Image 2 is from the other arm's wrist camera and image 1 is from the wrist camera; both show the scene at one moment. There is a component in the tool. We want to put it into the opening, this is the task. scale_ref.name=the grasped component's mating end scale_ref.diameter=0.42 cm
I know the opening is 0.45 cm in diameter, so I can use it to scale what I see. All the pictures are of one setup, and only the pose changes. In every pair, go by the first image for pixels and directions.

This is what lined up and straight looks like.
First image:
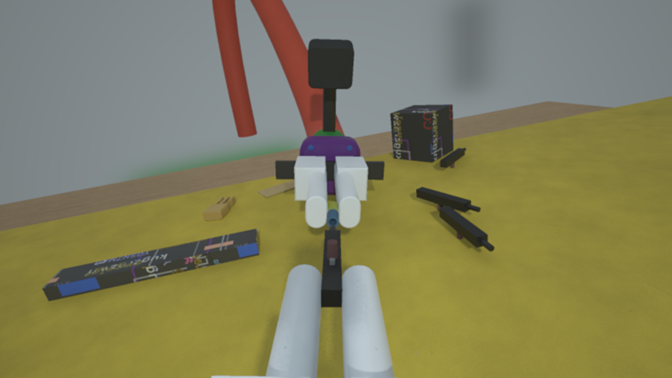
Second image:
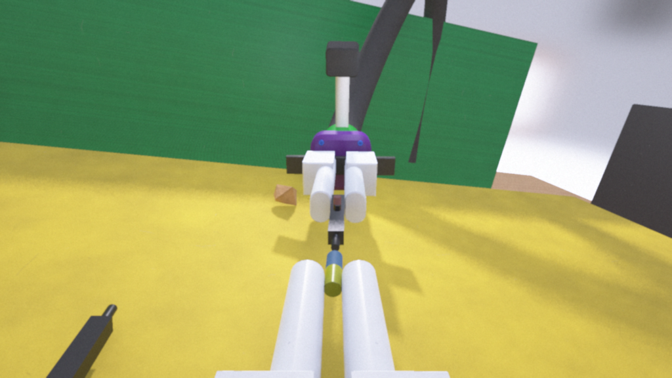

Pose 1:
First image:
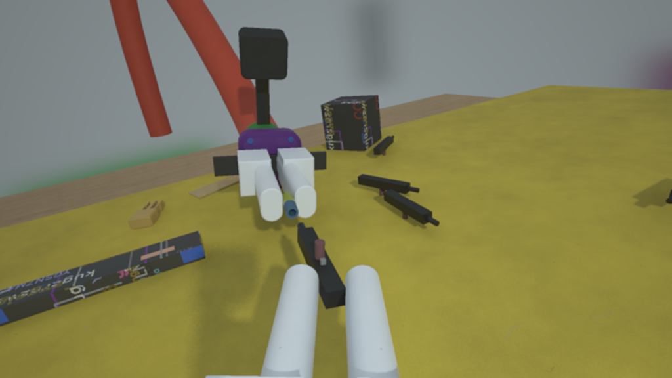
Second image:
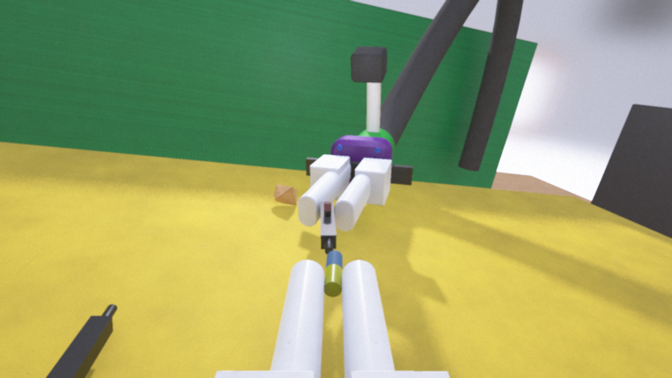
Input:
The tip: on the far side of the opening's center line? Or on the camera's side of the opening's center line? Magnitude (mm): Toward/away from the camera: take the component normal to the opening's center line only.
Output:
Far side, 4.0 mm
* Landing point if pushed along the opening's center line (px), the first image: (297, 217)
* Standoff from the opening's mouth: 10.8 mm

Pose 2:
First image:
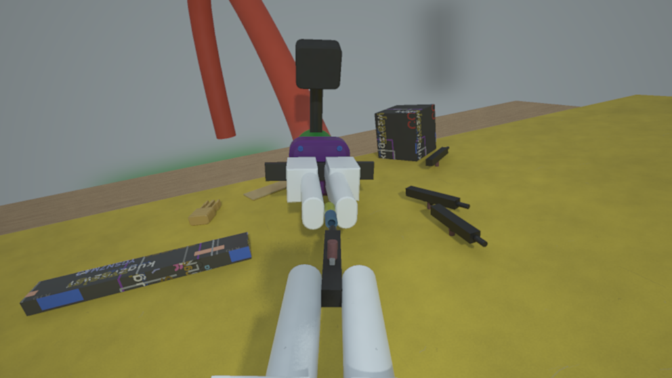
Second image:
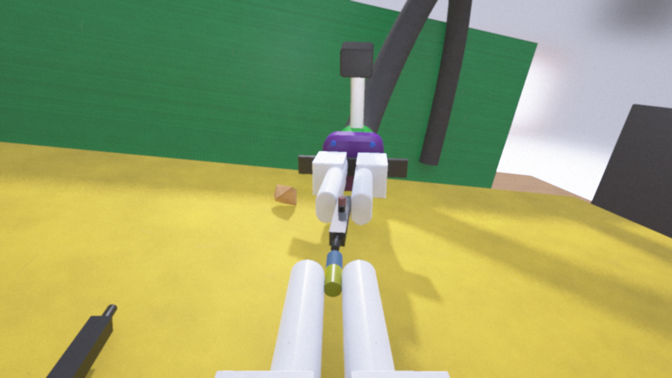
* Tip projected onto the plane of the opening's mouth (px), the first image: (331, 222)
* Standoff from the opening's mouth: 7.3 mm

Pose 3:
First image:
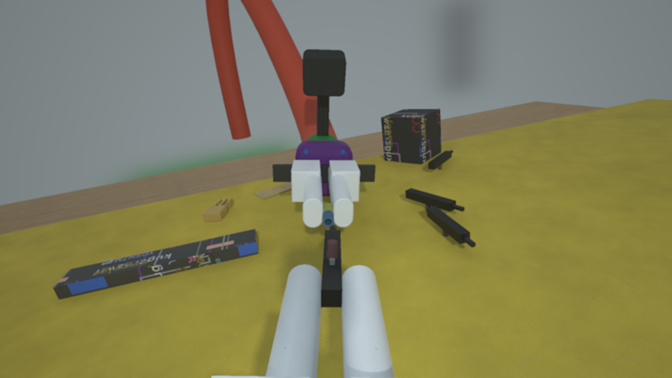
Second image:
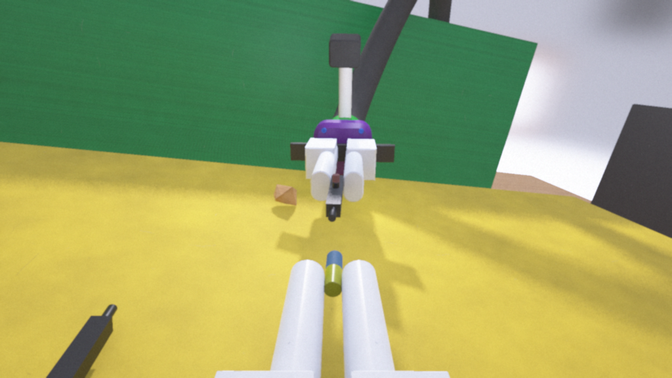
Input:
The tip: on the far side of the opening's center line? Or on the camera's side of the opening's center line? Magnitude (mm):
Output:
Camera's side, 7.6 mm
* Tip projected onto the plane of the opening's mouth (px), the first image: (332, 210)
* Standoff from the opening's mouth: 25.5 mm

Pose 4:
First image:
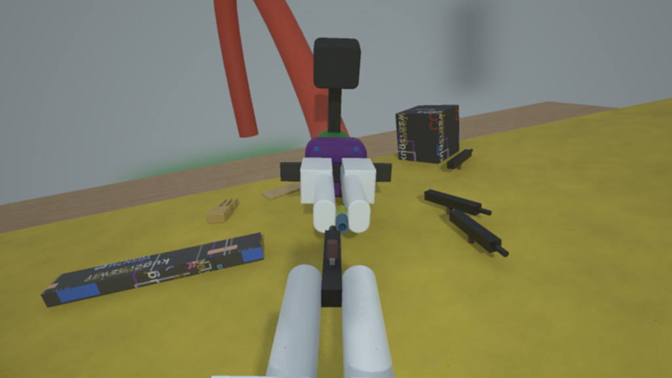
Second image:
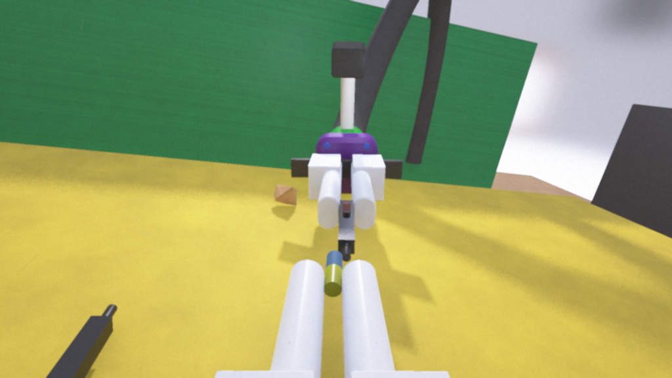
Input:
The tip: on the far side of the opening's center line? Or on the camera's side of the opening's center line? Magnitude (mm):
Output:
Far side, 0.4 mm
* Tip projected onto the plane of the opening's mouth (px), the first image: (332, 227)
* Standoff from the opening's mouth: 0.7 mm
